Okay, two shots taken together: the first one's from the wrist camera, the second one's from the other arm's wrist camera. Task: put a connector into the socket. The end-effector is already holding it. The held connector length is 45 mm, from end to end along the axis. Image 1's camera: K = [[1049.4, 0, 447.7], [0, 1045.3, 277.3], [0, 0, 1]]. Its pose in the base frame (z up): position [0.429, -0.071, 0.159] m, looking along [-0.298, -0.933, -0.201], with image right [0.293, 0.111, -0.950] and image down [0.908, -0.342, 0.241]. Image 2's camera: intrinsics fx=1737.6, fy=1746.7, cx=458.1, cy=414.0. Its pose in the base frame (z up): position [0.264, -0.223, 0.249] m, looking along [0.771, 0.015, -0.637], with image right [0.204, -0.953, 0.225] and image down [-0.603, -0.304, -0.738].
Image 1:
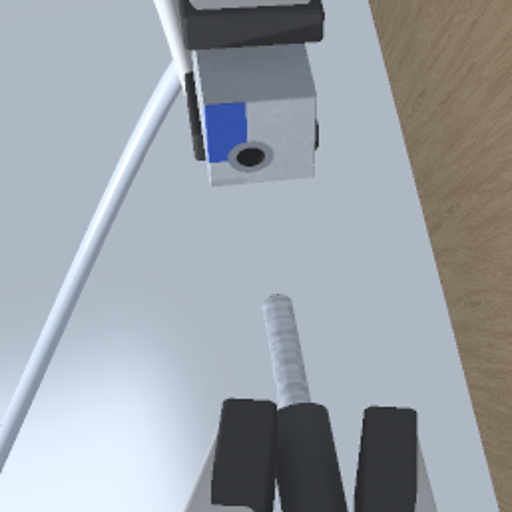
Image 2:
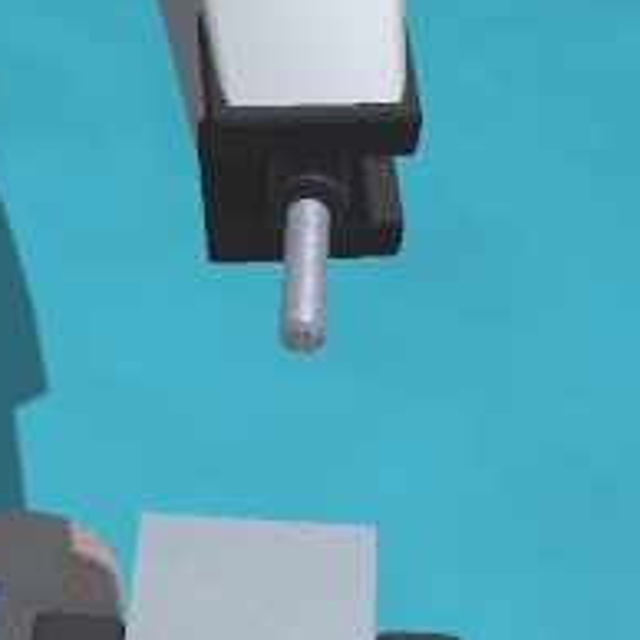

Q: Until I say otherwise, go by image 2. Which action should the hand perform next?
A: It's lined up and straight, so push it straight in.
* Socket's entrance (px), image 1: x=250, y=156
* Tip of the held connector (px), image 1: x=276, y=300
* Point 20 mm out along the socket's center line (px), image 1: x=270, y=265
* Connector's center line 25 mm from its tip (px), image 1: x=307, y=468
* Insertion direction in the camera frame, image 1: [-0.23, -0.81, 0.54]
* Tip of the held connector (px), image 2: x=301, y=341
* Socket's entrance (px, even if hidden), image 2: x=289, y=571
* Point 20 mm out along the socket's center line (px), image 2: x=299, y=388
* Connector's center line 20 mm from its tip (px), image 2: x=309, y=198
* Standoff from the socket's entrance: 26 mm
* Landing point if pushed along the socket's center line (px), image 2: x=289, y=571
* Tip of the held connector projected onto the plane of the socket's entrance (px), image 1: x=250, y=156

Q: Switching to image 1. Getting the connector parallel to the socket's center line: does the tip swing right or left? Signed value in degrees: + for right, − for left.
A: 0

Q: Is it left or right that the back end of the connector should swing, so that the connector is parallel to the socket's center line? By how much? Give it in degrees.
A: 0°
